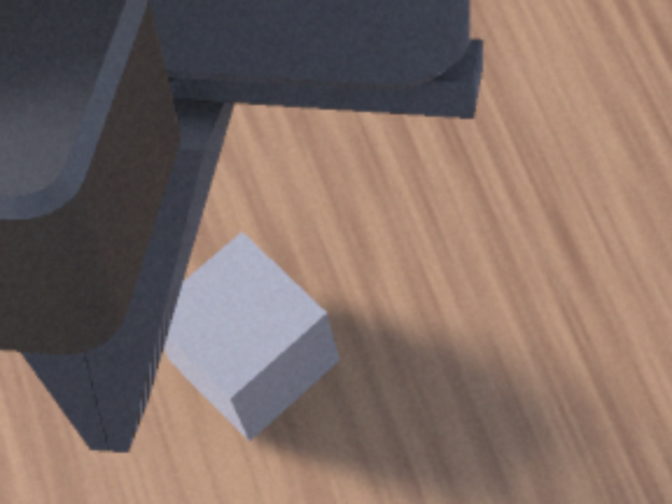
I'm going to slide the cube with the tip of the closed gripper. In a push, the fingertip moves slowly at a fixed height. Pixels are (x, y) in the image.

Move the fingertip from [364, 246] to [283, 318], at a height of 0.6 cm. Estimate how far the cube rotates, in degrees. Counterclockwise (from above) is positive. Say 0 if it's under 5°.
0
